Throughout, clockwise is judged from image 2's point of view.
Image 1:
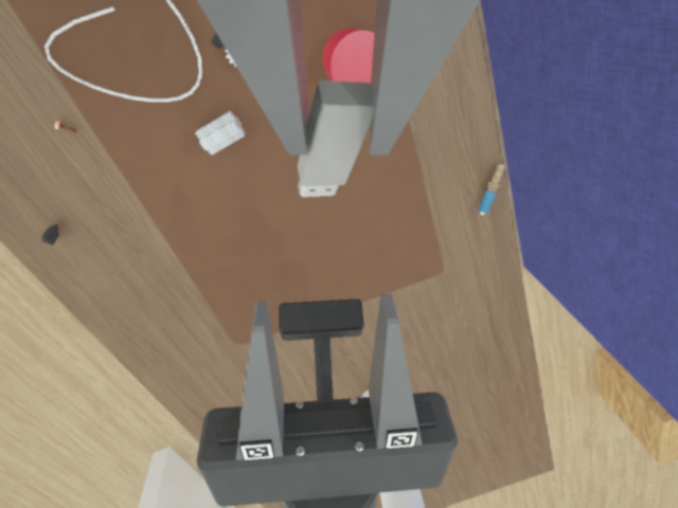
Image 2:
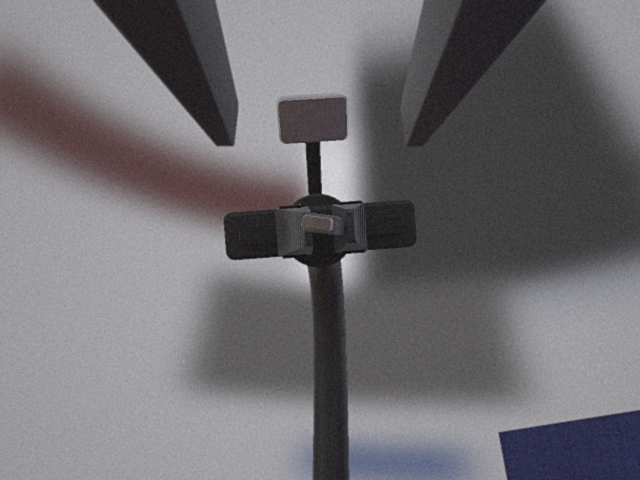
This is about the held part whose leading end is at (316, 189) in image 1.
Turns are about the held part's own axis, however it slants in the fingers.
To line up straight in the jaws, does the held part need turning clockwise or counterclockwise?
Counterclockwise
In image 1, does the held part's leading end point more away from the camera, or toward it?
Away
